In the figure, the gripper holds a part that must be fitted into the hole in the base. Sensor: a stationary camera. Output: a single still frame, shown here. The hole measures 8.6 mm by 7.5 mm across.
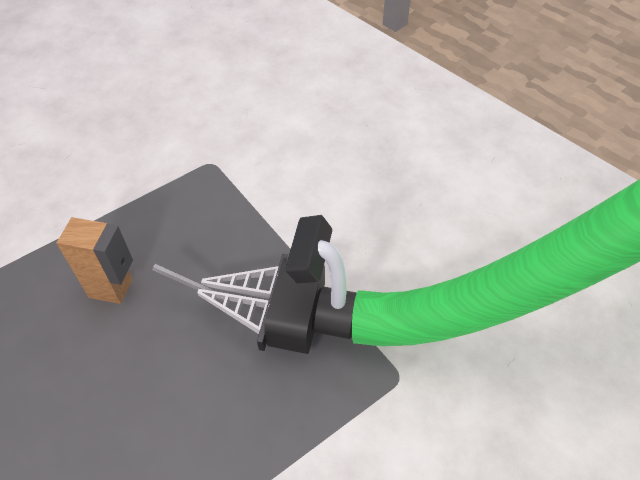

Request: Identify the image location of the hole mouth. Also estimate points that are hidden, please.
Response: [123, 261]

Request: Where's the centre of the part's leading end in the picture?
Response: [153, 266]

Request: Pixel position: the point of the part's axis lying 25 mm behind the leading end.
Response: [176, 276]

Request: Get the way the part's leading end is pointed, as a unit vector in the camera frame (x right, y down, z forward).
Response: [-0.88, -0.43, -0.22]

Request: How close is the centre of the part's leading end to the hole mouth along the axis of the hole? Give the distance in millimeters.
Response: 32.0 mm

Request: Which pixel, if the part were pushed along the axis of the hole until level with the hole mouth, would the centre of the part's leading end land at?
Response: [123, 261]

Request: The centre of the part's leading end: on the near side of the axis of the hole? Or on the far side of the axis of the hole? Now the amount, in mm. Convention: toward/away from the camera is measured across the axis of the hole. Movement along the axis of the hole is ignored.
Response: Unclear from this view: probably between 5.0 mm to the near side and 6.0 mm to the far side. A closer look or another angle would help.

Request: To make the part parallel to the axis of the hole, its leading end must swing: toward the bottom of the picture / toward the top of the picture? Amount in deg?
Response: down, 14°

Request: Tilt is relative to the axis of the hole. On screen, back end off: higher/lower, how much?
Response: Lower, 14°

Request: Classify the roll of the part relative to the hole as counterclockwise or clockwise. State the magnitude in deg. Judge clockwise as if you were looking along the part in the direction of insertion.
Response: Hard to tell from this view: probably between 10° clockwise and 49° counterclockwise. I'd look again from closer, or from another side.

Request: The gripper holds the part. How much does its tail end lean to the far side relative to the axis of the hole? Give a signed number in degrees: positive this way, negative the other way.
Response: 22

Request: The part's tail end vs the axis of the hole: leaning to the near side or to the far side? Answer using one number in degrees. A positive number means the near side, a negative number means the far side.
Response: -22
